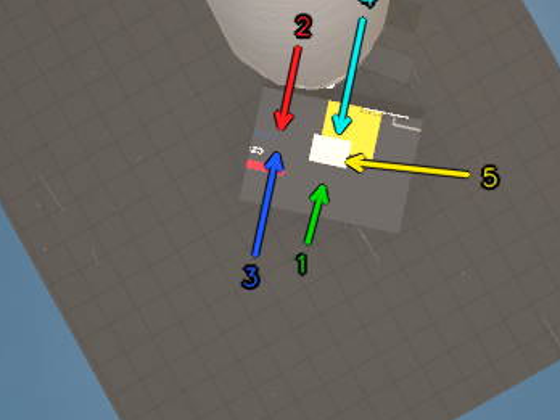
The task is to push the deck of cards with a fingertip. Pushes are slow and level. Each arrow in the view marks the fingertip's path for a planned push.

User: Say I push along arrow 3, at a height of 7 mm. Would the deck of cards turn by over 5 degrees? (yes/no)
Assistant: yes

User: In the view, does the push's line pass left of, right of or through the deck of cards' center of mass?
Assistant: Left of it

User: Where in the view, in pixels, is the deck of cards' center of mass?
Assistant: (331, 158)

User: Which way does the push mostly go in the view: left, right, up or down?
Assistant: up

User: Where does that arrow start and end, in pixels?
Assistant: From (255, 254) to (276, 155)
